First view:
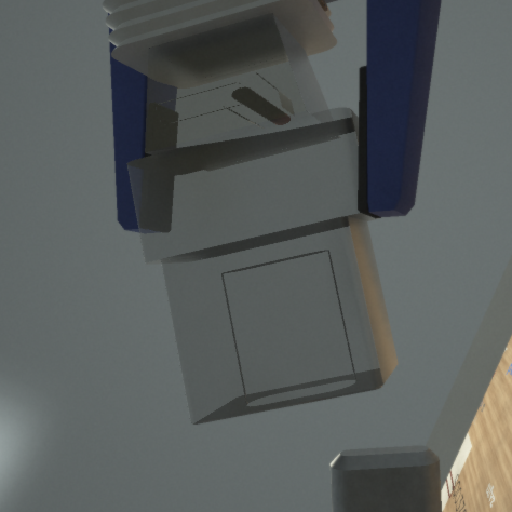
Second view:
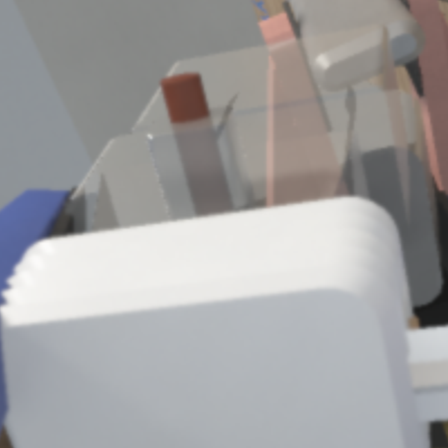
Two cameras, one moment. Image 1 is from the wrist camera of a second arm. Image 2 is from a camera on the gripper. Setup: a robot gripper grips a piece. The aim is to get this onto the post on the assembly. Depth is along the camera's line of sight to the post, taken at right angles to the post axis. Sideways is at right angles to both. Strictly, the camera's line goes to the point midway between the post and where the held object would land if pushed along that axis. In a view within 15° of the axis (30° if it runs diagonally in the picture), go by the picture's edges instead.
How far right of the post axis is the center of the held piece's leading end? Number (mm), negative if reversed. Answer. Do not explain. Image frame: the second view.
-12
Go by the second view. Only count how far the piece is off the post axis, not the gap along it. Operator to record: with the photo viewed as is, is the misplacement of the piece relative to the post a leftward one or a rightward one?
Leftward
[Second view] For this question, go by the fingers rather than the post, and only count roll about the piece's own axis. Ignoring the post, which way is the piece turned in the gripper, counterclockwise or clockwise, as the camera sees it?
It's turned counterclockwise in the gripper.
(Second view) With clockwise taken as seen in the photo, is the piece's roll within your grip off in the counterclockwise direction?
Yes
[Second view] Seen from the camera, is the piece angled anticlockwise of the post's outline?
No
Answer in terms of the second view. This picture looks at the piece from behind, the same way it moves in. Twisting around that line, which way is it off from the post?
Clockwise.
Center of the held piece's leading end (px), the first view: (301, 392)
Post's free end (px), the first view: (384, 450)
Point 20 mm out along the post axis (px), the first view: (378, 312)
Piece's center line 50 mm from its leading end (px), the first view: (236, 71)
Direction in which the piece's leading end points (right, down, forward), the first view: [0.21, 0.97, -0.09]
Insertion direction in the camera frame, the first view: [0.05, 1.00, -0.08]
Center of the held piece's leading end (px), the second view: (290, 108)
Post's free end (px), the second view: (370, 59)
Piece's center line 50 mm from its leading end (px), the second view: (230, 317)
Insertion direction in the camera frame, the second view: [0.00, -0.42, 0.91]
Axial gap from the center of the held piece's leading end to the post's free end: 9 mm
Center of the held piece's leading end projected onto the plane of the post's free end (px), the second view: (286, 88)
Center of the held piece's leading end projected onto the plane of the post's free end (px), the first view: (303, 453)
